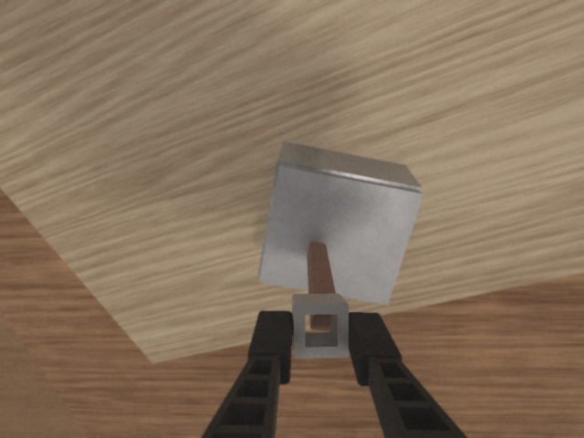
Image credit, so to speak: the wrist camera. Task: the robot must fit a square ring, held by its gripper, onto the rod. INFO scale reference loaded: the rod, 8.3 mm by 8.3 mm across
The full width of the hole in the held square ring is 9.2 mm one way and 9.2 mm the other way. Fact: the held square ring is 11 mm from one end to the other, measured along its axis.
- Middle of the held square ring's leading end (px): (316,318)
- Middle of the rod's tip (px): (324,320)
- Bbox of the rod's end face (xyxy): [310, 308, 339, 332]
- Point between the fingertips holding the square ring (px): (318,325)
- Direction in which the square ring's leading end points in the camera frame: [-0.05, -0.01, 1.00]
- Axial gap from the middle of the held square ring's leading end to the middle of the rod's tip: 0.0049 m
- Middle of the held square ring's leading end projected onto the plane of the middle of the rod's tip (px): (315,309)
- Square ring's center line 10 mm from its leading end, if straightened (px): (317,338)
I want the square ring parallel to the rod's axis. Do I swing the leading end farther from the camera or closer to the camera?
Closer
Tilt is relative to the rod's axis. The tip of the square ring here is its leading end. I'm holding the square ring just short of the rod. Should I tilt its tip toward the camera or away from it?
Toward the camera.
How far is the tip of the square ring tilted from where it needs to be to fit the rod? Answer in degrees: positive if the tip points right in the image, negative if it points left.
-6°
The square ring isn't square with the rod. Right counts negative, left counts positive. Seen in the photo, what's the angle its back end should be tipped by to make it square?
6°
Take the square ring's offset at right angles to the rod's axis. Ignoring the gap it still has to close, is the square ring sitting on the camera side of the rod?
Yes
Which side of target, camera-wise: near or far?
Near.
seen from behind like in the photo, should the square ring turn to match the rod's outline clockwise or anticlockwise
clockwise
